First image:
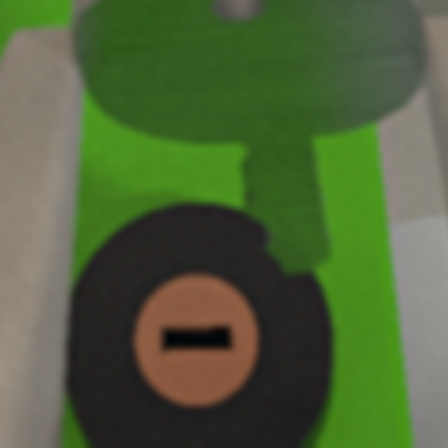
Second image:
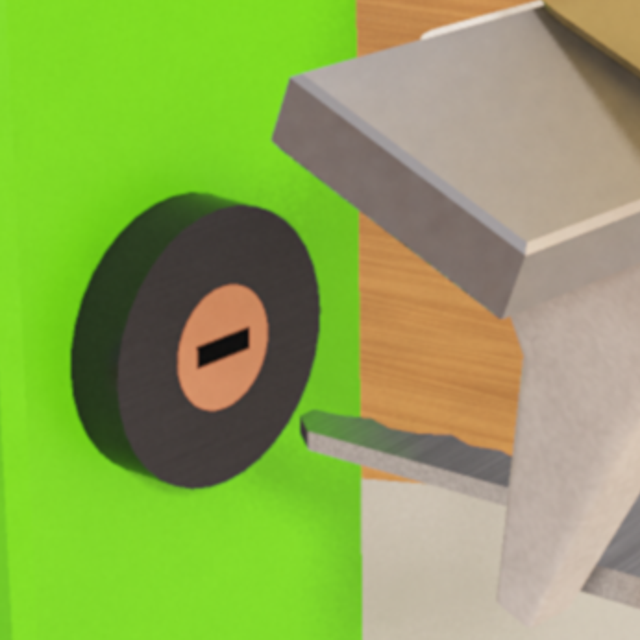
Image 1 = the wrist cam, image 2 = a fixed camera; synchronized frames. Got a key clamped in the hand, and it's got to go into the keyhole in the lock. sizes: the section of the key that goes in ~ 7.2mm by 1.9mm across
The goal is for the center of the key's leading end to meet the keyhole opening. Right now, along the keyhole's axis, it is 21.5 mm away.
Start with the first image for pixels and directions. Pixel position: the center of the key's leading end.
x=295, y=263

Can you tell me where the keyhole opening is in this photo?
x=196, y=338

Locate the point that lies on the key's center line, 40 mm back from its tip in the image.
x=252, y=58

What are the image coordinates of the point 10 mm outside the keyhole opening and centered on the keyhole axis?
x=190, y=303

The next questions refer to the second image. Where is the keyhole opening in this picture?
x=223, y=347

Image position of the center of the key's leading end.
x=306, y=421

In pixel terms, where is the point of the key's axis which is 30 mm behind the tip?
x=572, y=495

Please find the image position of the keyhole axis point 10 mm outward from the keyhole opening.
x=295, y=369

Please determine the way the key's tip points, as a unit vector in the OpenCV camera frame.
[-0.83, -0.18, 0.53]

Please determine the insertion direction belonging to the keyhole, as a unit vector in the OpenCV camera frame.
[-0.79, -0.19, 0.59]

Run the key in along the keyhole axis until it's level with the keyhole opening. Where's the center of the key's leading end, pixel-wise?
x=146, y=370

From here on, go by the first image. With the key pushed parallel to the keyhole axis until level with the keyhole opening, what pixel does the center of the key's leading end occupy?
x=298, y=343

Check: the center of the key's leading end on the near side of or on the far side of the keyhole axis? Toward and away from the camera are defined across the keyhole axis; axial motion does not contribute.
Near side

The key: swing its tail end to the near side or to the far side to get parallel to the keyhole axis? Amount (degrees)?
Near side, 0.6°

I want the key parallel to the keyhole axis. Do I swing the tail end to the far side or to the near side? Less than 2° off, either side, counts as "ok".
ok

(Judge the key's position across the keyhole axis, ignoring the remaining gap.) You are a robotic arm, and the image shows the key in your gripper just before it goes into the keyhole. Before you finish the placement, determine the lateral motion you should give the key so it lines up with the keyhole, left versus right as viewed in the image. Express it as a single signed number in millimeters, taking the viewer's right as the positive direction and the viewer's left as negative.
-11.0 mm

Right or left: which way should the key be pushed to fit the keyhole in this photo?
It should be pushed to the left.

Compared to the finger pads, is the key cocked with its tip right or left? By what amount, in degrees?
Right, 5.5°

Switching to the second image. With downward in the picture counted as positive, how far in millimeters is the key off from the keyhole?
+4.5 mm

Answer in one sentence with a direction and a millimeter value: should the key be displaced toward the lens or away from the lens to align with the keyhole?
It should be displaced 10.1 mm away from the lens.

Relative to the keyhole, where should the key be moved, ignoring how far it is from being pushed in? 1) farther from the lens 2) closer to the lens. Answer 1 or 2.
1
